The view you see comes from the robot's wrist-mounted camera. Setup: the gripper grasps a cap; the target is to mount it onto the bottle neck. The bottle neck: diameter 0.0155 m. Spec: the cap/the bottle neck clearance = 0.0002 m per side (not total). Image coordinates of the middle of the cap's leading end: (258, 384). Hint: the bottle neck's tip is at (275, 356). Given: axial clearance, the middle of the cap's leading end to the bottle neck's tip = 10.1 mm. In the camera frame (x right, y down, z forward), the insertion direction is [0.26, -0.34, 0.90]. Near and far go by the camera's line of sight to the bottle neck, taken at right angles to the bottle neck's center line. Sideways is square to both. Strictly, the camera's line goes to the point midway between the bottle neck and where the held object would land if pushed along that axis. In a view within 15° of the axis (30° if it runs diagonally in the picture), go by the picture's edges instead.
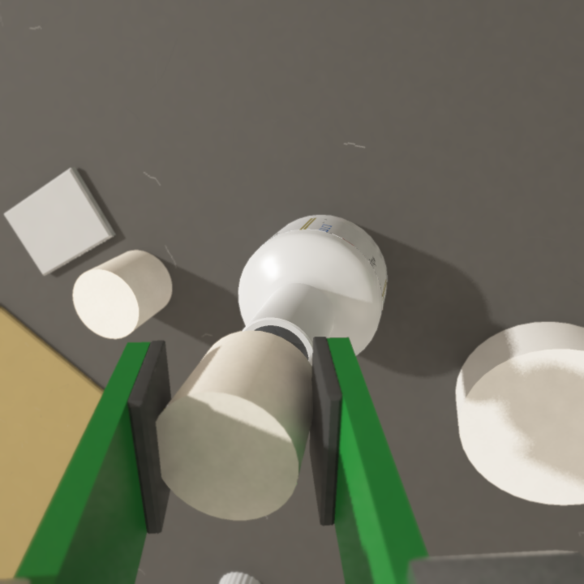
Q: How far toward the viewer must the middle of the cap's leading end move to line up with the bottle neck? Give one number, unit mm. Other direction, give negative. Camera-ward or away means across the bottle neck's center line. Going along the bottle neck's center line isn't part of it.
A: -0.2
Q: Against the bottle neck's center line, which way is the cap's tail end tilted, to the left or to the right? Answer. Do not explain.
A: Right
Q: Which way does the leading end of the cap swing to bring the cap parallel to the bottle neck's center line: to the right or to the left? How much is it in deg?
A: Right, 3.1°
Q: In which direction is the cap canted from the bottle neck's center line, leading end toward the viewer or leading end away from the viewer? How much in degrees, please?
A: Away, 2.8°
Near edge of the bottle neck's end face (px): (294, 325)
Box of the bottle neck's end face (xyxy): [236, 318, 315, 393]
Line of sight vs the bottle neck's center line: 33.1°
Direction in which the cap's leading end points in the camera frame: [0.19, -0.33, 0.92]
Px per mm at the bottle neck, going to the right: 5.4
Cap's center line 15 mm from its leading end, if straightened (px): (224, 441)
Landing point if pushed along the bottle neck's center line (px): (275, 356)
